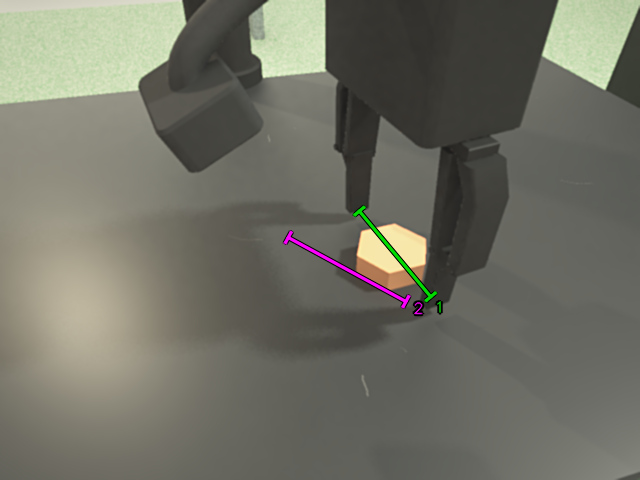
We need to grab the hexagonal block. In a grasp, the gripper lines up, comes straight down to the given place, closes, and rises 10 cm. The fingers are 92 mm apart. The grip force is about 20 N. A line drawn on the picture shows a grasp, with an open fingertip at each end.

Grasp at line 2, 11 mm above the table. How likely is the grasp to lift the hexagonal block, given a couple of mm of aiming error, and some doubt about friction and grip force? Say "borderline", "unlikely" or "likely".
unlikely
